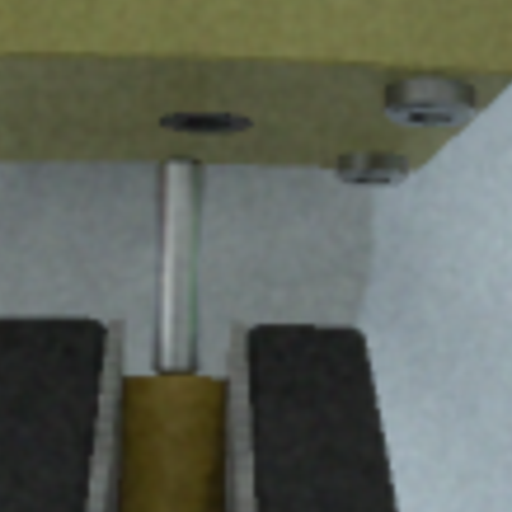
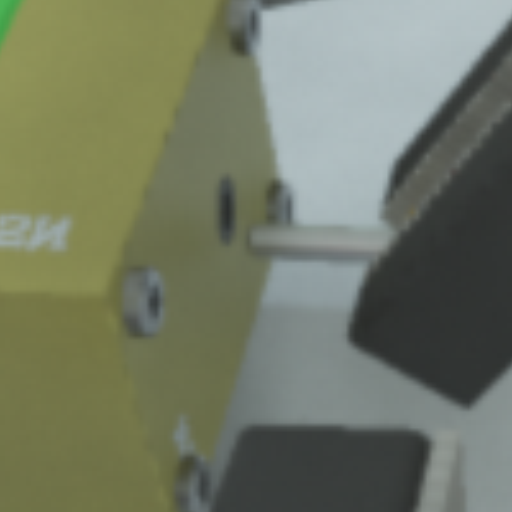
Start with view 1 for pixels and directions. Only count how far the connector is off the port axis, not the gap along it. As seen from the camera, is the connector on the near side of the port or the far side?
far
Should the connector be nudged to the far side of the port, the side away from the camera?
No
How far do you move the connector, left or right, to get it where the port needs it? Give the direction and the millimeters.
2 mm right
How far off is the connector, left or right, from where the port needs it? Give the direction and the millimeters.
2 mm left
